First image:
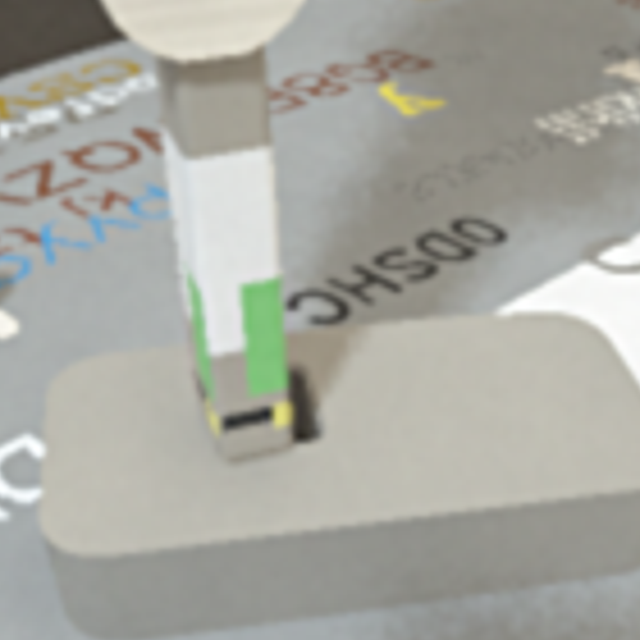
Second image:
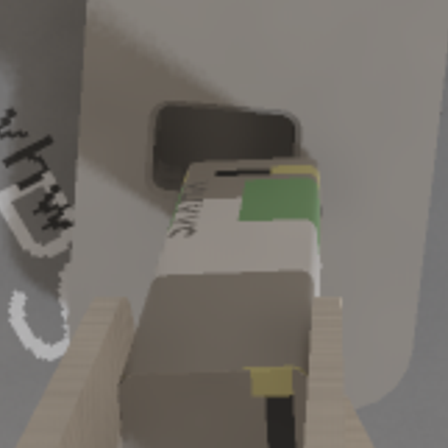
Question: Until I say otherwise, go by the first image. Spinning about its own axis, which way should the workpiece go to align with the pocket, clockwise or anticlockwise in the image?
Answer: It should go clockwise.
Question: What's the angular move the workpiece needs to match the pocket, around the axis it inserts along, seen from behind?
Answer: 8 degrees clockwise
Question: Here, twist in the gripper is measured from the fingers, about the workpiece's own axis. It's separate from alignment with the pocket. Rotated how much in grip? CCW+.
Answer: +2°
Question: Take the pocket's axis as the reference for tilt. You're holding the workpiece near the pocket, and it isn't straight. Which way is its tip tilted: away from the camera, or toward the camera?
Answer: toward
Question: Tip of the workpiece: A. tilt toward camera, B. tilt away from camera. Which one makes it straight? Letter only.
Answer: B
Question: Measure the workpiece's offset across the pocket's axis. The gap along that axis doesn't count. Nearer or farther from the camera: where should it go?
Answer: farther
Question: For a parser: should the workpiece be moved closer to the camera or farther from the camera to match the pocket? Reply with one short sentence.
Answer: It should be moved farther from the camera.
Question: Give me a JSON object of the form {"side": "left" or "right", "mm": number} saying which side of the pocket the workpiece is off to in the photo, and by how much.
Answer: {"side": "left", "mm": 4.1}
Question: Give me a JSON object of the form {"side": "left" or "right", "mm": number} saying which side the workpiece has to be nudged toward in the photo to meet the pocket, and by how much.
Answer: {"side": "right", "mm": 4.1}
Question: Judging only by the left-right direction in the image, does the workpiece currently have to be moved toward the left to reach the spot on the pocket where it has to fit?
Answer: No
